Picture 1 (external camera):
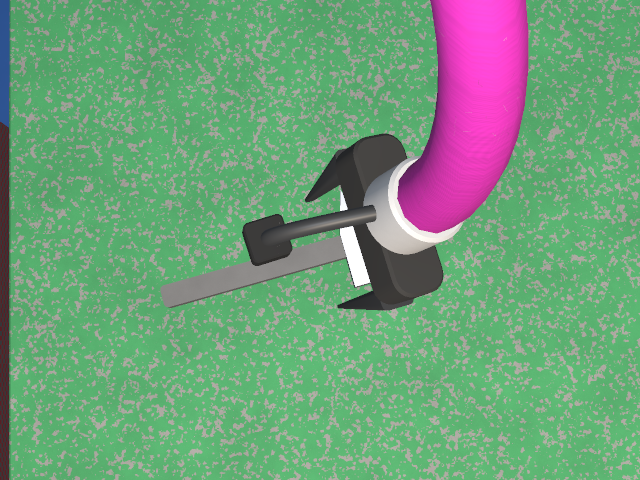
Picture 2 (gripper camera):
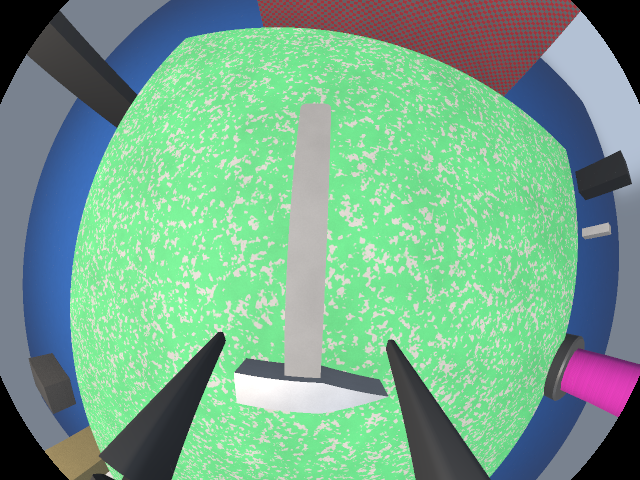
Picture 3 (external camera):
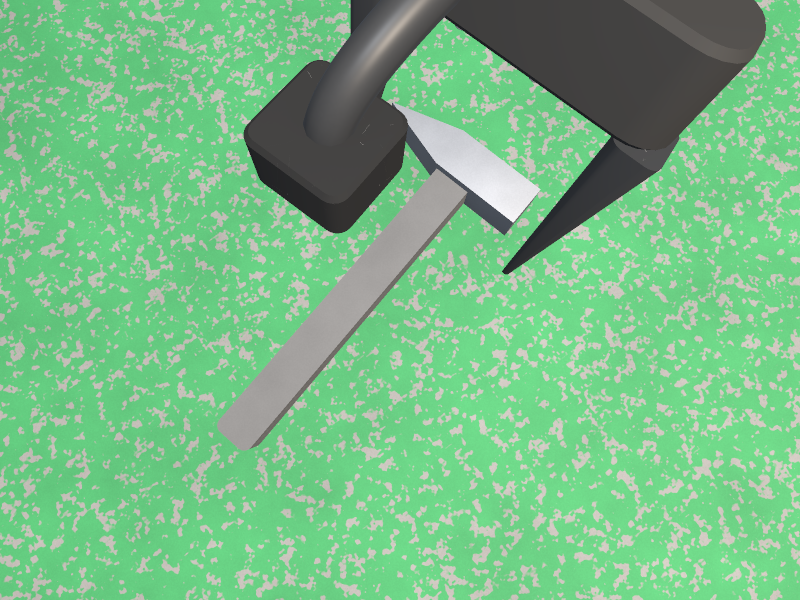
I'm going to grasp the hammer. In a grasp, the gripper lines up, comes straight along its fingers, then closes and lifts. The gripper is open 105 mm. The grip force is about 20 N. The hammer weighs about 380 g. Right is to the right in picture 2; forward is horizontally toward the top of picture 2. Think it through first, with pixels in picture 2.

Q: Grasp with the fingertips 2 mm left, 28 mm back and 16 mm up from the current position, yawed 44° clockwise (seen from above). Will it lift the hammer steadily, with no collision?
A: Open fingertips: (233, 334) and (357, 436)
Their height above the table: 25 mm
Way in: clear.
The fingers overlap it by 1 mm from their tips.
They meet a corner or a slope.
That's too steep for friction to hold.
Answer: No.
